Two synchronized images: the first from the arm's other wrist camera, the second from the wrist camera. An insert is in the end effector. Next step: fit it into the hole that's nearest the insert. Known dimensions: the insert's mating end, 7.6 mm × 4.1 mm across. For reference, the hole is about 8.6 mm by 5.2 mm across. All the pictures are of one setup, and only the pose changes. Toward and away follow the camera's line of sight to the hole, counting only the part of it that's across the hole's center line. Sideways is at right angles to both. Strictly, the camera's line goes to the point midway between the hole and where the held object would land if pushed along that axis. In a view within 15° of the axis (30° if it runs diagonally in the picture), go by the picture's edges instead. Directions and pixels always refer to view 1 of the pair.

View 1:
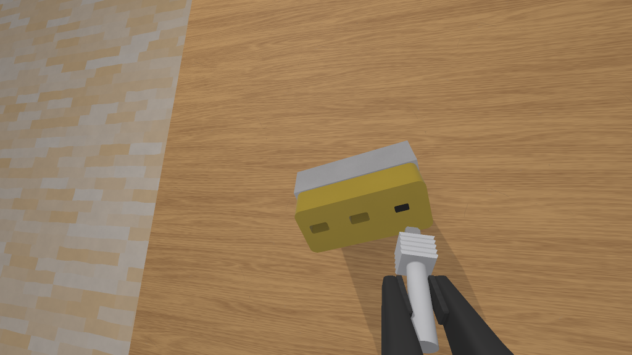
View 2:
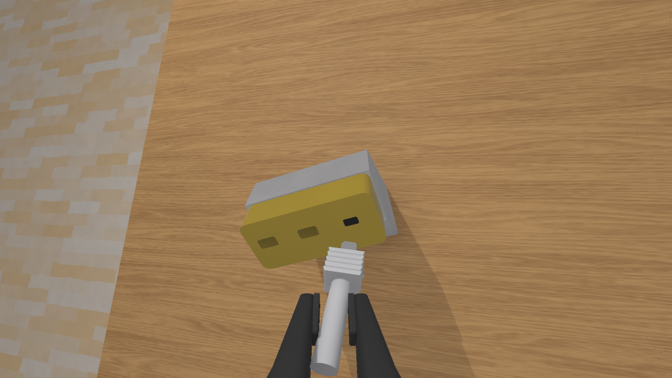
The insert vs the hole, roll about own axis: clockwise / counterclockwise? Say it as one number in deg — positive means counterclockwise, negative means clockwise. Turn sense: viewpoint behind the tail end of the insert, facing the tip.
-20
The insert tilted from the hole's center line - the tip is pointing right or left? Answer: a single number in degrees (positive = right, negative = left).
9
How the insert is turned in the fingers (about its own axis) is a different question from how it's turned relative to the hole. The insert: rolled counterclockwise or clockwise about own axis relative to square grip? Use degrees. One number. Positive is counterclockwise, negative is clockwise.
0
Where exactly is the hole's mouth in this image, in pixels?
(401, 208)
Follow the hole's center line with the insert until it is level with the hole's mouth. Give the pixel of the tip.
(402, 200)

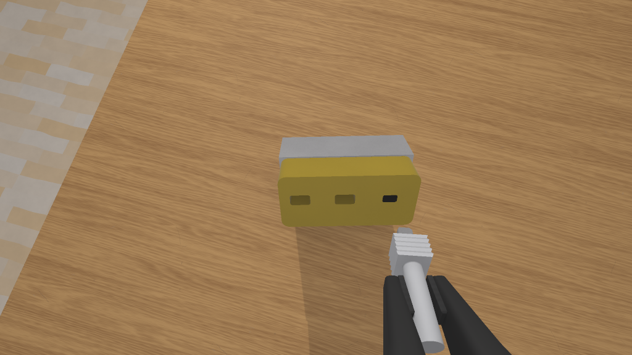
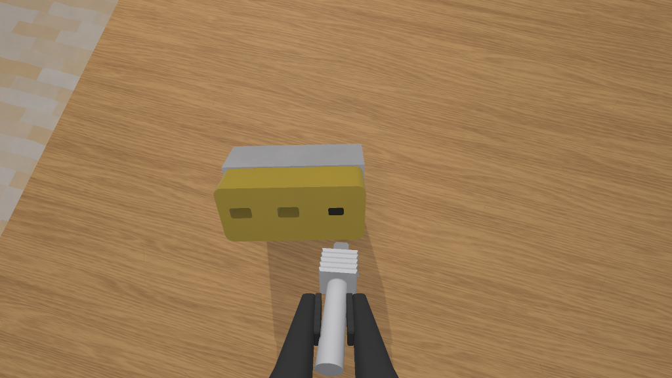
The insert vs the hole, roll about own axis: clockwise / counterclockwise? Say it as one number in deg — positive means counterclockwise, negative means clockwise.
-1
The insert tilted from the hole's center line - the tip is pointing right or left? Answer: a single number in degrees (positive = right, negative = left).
5
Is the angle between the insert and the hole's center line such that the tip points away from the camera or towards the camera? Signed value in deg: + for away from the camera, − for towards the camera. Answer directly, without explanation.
2
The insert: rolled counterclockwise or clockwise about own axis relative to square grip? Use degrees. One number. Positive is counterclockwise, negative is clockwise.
0
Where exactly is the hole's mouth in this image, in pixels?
(389, 198)
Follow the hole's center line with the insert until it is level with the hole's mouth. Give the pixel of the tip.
(393, 201)
